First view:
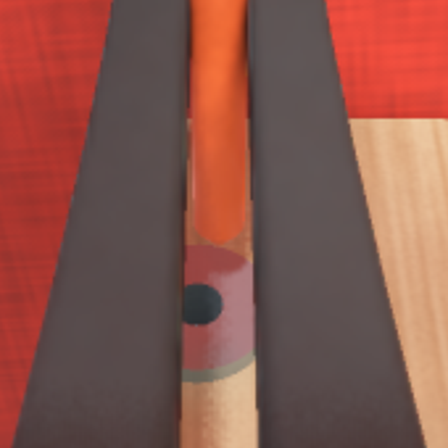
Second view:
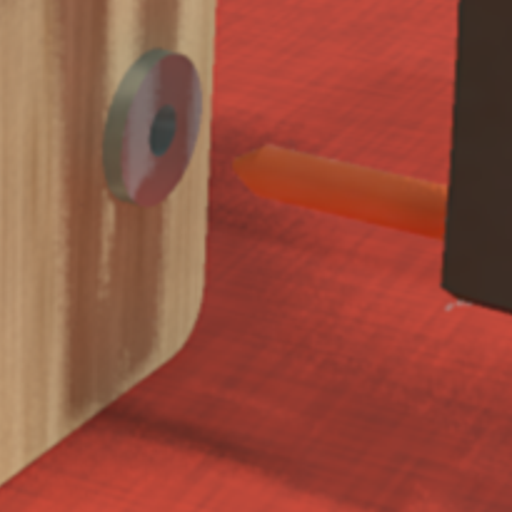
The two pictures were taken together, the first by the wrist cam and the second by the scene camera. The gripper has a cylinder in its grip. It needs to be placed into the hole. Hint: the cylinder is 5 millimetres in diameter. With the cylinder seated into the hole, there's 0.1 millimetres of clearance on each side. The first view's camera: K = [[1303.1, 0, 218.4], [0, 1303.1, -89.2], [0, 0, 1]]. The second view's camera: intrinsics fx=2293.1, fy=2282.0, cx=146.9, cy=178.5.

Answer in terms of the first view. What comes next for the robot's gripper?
Shift the cylinder 2.2 mm left and 0.6 mm closer to the camera. Then push it straight in.
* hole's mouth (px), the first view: (197, 304)
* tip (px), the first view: (218, 240)
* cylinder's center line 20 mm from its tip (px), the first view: (218, 97)
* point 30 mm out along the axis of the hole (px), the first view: (194, 94)
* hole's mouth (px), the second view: (162, 130)
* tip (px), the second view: (235, 164)
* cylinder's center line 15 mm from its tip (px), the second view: (379, 198)
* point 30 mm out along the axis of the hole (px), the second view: (446, 200)
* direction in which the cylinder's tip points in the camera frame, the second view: [-0.86, -0.21, 0.47]
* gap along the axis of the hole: 9.3 mm
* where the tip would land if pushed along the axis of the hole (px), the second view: (151, 143)
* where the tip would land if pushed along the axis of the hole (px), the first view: (218, 299)
